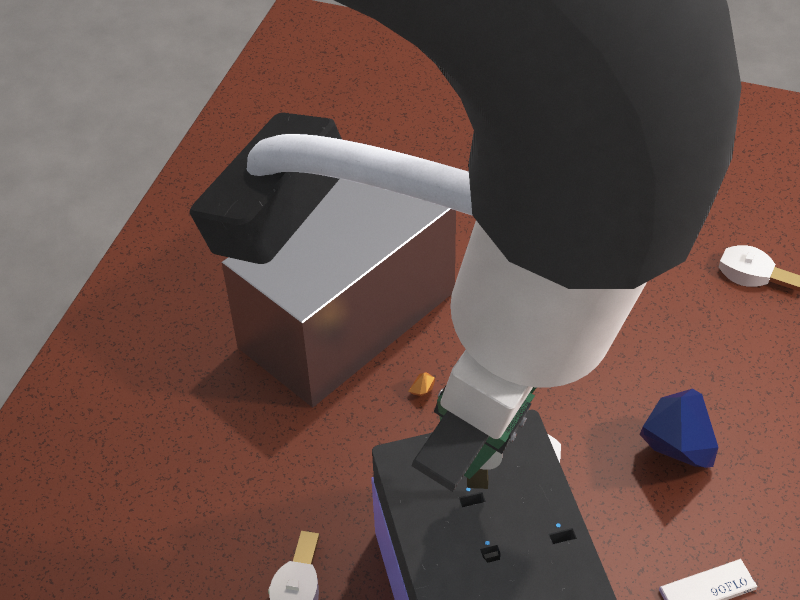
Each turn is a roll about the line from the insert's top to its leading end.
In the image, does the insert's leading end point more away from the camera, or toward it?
away
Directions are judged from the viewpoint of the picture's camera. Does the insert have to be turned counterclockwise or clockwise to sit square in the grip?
clockwise
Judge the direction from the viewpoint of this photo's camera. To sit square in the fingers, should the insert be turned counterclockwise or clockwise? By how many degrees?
26° clockwise
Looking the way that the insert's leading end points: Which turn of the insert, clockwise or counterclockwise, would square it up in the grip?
clockwise
